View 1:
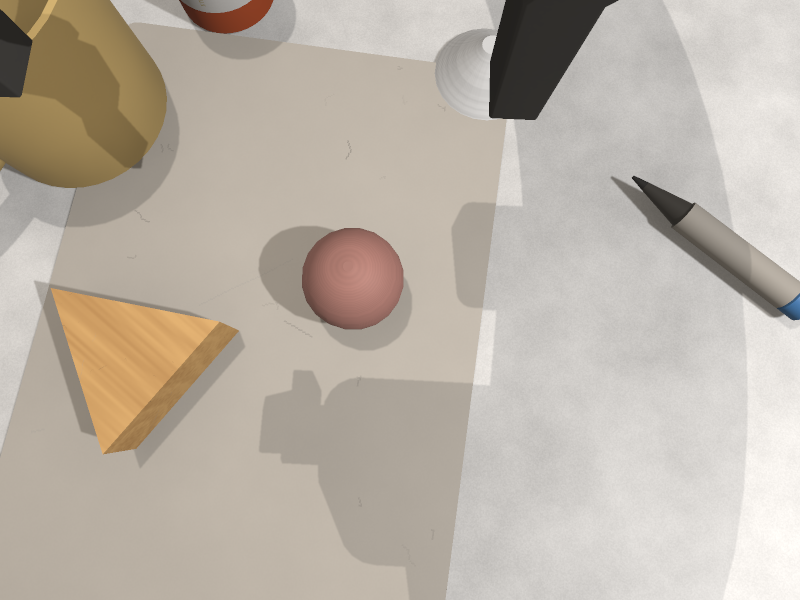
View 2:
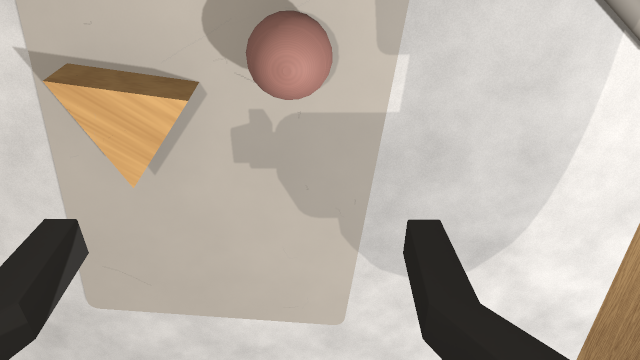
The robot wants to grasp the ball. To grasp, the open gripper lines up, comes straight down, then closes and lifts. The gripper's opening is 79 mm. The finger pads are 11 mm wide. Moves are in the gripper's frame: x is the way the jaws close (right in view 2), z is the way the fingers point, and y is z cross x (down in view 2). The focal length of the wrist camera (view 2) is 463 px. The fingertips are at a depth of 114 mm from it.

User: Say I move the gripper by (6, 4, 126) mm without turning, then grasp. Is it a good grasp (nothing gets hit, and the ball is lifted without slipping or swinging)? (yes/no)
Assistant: no
